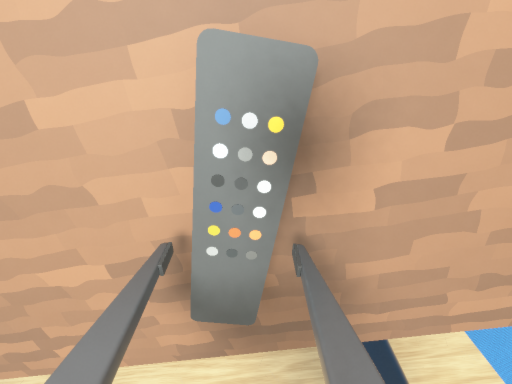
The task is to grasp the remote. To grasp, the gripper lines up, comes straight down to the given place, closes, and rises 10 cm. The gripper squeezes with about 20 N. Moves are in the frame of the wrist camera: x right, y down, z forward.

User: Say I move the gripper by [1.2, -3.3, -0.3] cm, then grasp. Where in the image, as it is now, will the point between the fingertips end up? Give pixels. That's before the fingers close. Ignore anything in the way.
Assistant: [253, 192]

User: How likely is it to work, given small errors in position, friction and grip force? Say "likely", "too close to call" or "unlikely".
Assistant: likely
